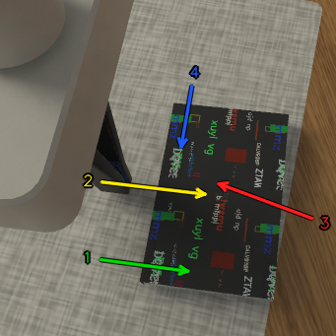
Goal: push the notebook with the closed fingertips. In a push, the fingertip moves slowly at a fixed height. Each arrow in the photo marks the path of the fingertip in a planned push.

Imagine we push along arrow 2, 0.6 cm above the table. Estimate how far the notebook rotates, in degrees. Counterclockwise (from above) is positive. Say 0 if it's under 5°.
0
